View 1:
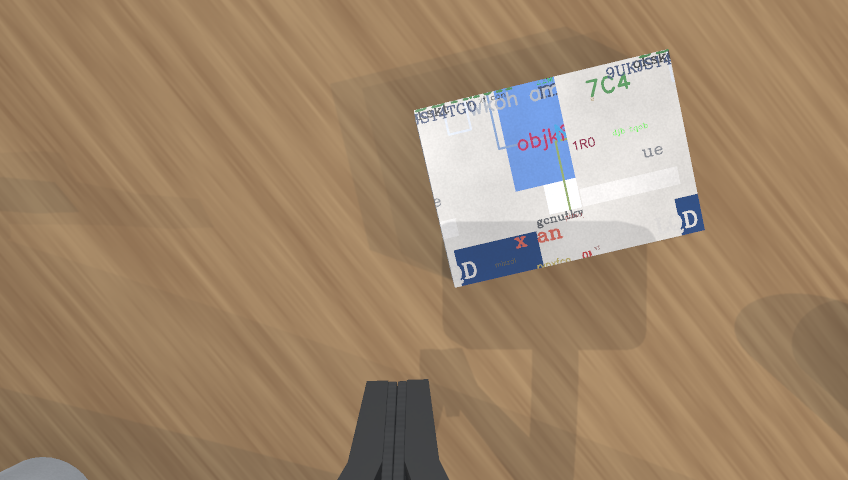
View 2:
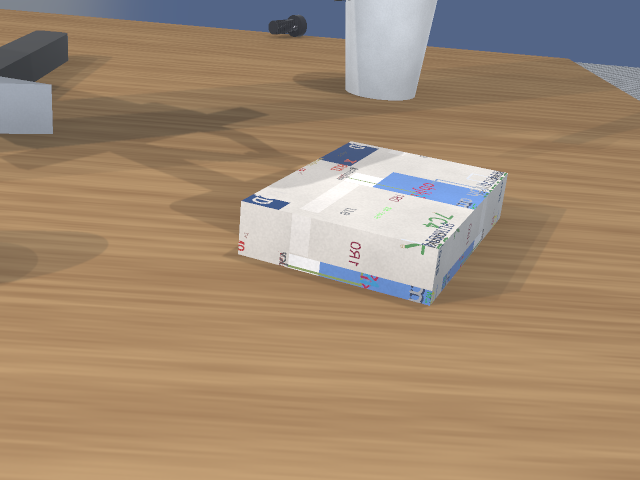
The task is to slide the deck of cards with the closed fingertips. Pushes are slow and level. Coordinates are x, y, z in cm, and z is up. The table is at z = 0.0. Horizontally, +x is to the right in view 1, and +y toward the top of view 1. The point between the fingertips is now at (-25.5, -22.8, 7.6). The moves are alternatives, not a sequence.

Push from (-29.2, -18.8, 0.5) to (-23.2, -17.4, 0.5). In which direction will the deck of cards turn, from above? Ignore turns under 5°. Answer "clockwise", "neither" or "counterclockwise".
neither

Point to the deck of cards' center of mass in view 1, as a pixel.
(553, 172)

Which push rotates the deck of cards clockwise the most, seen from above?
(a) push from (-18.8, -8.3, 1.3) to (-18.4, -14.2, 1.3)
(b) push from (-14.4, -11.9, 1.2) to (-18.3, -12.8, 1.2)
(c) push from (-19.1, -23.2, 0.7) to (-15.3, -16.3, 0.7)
(a)

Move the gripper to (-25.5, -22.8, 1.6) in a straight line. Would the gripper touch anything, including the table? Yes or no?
No

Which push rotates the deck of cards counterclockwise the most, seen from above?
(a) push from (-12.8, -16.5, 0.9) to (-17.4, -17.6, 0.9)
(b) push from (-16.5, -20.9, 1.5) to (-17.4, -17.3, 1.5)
(b)

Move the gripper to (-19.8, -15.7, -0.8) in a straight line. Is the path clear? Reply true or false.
false

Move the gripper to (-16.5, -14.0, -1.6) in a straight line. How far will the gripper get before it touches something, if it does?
About 9.3 cm

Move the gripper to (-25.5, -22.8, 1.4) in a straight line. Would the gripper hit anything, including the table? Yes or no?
No
